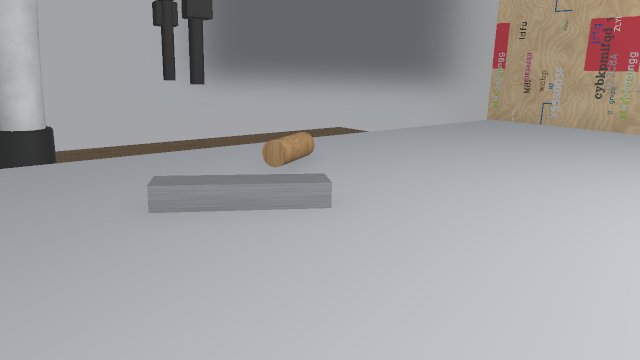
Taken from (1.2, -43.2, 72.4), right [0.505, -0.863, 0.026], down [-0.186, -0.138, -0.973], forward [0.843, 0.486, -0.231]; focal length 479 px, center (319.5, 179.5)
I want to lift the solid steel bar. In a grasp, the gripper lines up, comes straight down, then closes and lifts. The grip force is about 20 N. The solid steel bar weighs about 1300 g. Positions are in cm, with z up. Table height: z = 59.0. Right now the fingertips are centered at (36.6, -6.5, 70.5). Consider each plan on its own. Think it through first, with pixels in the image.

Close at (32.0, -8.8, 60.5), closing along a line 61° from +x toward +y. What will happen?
Open fingertips: (156, 180) and (181, 202)
Their height above the table: 1.5 cm
Way in: clear.
The fingers overlap it by 1.0 cm from their tips.
Width at the pads: 4.4 cm
Once gripped, the pads press on it about 20° from head-on.
Weight: about 1300 g
Center of mass: (242, 191), 7.0 cm horizontally from the middle of where it's gripped
That's more twist than the pads can resist.
Answer: It swings in the fingers, since they grip too far from its center of mass.

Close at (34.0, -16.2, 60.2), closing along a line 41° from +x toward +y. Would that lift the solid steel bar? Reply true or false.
Open fingertips: (240, 189) and (243, 217)
Their height above the table: 1.2 cm
Way in: a finger hits the solid steel bar at (246, 175).
Answer: false

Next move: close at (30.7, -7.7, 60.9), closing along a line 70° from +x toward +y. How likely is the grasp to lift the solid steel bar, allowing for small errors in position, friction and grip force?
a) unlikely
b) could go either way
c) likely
Open fingertips: (132, 178) and (169, 199)
Their height above the table: 1.9 cm
Way in: clear.
The fingers overlap it by 0.7 cm from their tips.
They meet a corner or a slope.
That's too steep for friction to hold.
Answer: a
